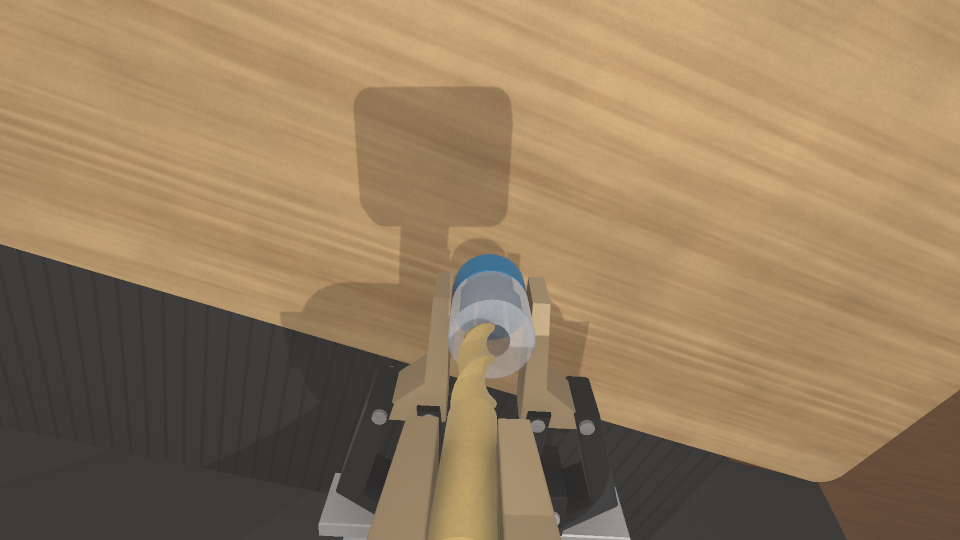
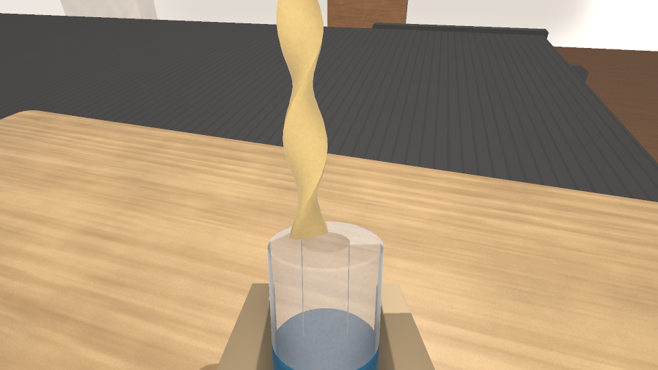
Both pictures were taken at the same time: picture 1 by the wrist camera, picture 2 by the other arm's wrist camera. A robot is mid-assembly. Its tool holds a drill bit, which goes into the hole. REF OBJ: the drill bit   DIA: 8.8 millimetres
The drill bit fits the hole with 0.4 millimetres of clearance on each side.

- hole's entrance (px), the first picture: (491, 340)
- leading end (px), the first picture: (479, 332)
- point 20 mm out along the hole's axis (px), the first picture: (493, 380)
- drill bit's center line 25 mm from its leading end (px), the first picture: (476, 369)
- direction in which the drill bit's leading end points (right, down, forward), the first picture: [0.04, -0.22, 0.97]
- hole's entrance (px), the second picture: (325, 241)
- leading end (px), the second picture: (309, 234)
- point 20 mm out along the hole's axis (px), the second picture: (325, 142)
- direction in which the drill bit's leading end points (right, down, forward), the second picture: [0.04, 0.99, 0.17]
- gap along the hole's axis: 0.4 mm
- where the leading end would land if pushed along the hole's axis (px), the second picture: (309, 236)
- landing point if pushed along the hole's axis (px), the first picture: (479, 331)
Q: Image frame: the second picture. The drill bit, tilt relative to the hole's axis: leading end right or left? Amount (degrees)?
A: 2 degrees right
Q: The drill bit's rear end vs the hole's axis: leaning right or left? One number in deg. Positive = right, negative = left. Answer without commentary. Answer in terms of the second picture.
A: -2
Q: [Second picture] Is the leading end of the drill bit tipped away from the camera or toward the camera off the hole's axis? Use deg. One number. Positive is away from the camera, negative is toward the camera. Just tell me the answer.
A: -7
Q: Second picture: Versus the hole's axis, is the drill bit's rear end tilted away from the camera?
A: yes
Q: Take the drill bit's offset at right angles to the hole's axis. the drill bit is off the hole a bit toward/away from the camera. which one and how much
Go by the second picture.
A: away, 2.6 mm
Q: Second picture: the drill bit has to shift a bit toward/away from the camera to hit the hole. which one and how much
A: toward, 2.6 mm
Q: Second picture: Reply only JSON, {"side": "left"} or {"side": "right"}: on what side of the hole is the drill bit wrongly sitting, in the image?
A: {"side": "left"}
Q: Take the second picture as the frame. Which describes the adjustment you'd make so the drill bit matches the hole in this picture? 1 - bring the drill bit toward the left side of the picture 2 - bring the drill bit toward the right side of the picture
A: 2
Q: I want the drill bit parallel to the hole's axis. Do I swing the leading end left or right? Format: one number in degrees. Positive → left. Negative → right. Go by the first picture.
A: 1
